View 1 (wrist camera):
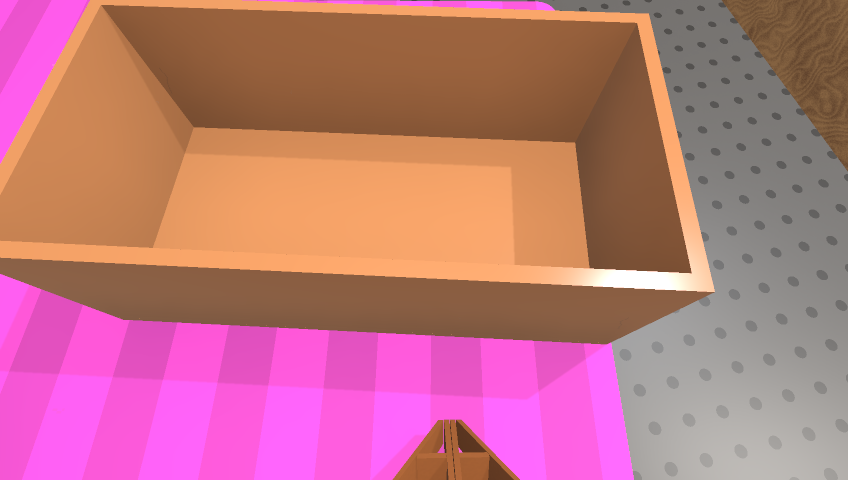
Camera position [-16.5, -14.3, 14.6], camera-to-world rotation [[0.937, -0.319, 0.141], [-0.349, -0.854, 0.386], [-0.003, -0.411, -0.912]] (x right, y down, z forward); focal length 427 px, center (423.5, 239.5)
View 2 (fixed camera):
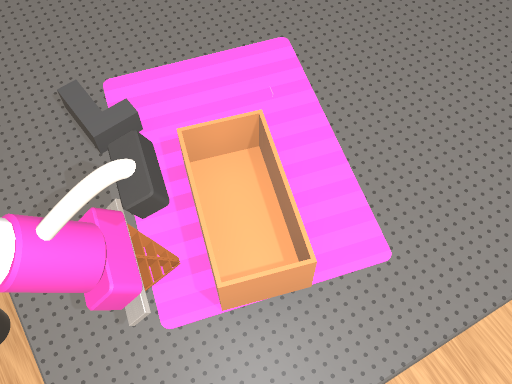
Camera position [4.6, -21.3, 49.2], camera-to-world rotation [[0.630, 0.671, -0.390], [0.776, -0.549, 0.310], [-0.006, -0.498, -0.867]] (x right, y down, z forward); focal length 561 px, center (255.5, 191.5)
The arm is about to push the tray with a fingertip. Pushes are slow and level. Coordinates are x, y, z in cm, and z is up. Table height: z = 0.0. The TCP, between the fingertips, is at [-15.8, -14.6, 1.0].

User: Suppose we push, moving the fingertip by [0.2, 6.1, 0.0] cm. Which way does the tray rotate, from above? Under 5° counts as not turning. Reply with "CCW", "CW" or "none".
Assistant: none
